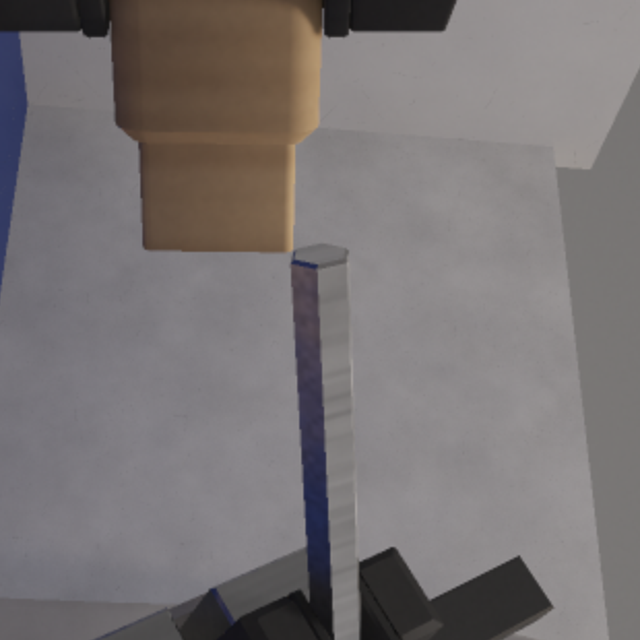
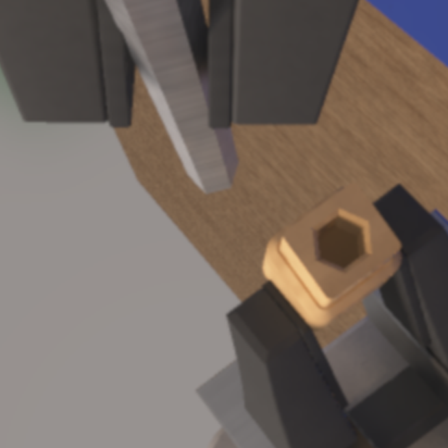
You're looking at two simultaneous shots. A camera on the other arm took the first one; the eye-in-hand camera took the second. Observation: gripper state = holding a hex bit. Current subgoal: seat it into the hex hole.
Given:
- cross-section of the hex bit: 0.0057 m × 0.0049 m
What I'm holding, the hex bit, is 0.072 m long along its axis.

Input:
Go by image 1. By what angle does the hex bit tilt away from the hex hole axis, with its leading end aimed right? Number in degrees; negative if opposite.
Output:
-4

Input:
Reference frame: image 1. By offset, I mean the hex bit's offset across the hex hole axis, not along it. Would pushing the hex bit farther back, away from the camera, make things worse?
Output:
Yes

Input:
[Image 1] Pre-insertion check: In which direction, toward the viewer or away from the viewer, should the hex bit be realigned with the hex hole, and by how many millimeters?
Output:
Toward the viewer, 14.2 mm

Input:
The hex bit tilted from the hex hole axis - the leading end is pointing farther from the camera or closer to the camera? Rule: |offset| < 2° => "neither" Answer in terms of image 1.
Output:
neither

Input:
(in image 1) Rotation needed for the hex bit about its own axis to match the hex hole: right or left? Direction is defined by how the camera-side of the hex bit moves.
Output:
left

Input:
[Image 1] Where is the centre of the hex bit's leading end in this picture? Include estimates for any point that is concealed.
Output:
(319, 253)

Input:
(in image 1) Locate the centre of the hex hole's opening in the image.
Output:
(219, 227)

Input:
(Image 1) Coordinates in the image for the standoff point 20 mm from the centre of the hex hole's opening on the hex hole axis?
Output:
(221, 458)

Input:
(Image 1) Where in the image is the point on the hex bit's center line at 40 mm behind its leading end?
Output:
(335, 615)

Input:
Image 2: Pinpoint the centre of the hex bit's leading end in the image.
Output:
(213, 169)

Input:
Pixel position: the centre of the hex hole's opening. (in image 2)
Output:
(342, 240)

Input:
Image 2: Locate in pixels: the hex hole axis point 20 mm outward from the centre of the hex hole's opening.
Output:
(364, 204)

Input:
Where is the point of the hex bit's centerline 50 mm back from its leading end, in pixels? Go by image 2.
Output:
(159, 14)

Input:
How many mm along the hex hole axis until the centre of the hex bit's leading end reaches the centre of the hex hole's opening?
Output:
7.5 mm

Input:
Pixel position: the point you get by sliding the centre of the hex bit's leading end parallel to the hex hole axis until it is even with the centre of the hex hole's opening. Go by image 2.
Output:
(214, 185)

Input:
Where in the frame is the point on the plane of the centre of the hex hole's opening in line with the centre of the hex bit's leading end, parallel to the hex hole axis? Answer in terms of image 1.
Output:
(322, 168)

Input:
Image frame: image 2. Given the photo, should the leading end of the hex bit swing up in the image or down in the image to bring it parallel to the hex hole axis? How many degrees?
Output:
down, 3°

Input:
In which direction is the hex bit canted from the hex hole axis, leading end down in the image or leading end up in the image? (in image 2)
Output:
up
